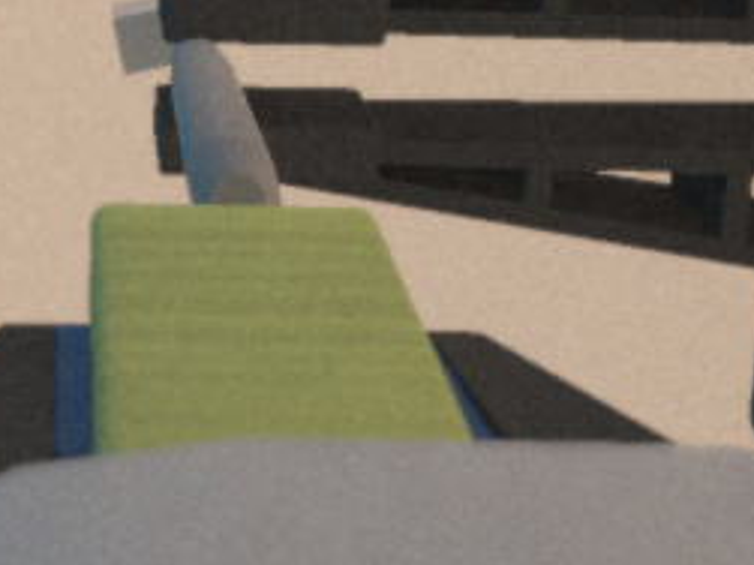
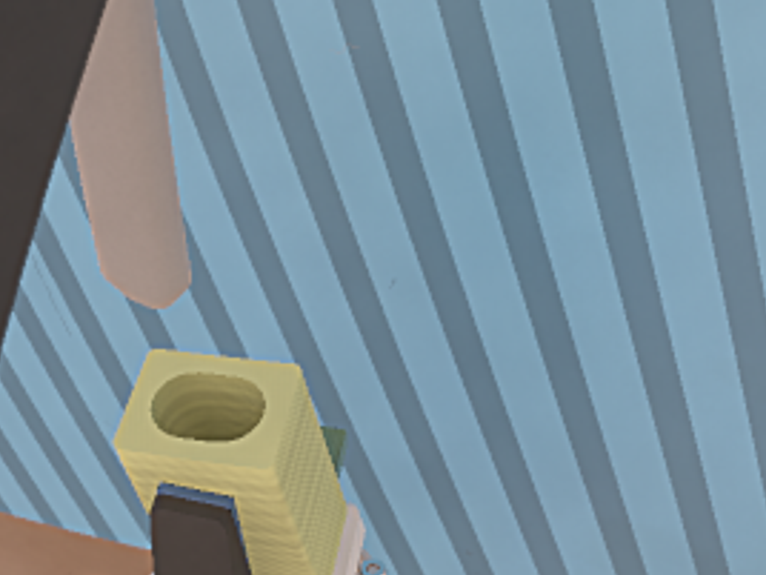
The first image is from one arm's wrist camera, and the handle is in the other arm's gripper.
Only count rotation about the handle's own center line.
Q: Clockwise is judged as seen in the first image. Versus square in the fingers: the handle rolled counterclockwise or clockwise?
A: Counterclockwise
